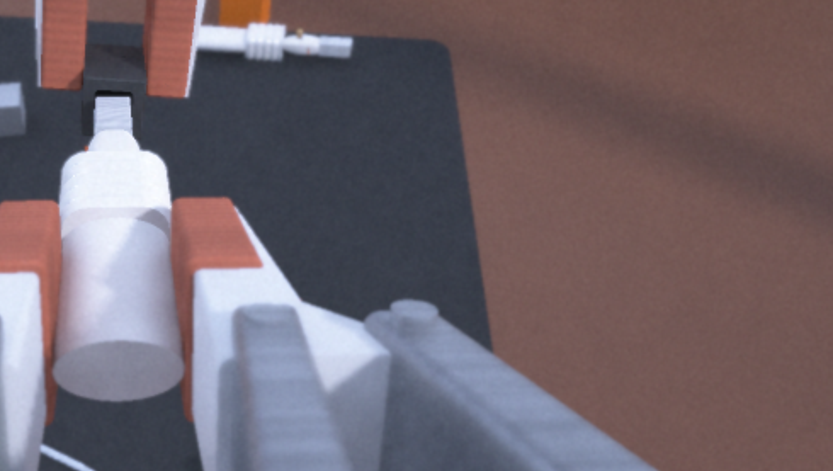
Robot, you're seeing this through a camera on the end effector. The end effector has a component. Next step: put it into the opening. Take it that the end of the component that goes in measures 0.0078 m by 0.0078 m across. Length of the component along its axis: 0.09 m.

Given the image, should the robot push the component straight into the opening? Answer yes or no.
No. Roll the component 5° clockwise, as seen from its rear end. Then slide it straight in.
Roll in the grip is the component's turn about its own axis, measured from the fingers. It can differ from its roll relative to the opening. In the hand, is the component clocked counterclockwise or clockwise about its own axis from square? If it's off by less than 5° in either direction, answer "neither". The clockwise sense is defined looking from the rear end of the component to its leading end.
neither
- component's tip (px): (112, 112)
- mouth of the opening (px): (112, 109)
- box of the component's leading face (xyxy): [94, 95, 130, 128]
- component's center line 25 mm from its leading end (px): (113, 161)
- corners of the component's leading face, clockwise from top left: (94, 96), (129, 95), (130, 128), (95, 128)
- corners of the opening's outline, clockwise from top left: (94, 89), (134, 92), (130, 128), (92, 126)
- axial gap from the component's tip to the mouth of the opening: 1.9 mm
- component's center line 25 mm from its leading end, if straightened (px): (113, 161)
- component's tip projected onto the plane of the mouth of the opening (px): (112, 109)
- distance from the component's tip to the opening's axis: 0.1 mm
